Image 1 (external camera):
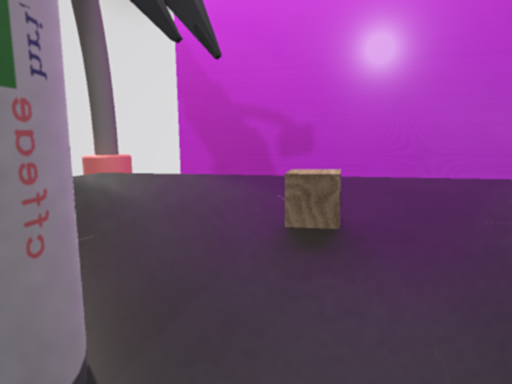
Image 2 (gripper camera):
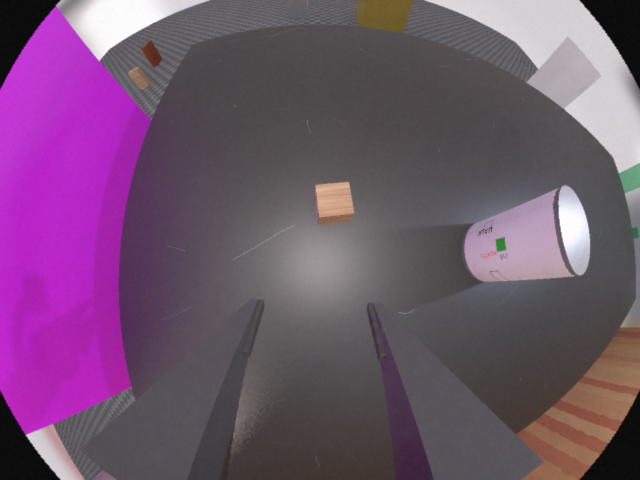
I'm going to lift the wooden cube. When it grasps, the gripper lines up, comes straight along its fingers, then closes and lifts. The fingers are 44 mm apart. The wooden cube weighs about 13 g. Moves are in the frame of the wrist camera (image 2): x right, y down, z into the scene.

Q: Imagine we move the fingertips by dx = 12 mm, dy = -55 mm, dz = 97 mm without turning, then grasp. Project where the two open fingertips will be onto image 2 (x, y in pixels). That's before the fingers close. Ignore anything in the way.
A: (305, 207) and (356, 209)

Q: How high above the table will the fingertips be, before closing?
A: 15 mm

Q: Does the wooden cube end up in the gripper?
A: Yes

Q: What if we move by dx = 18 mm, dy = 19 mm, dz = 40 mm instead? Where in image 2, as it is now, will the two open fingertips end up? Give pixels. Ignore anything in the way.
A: (310, 315) and (380, 314)

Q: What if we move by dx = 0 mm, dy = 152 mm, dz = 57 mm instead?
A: (294, 433) and (341, 434)

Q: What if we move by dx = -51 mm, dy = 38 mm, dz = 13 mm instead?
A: (191, 350) and (261, 362)
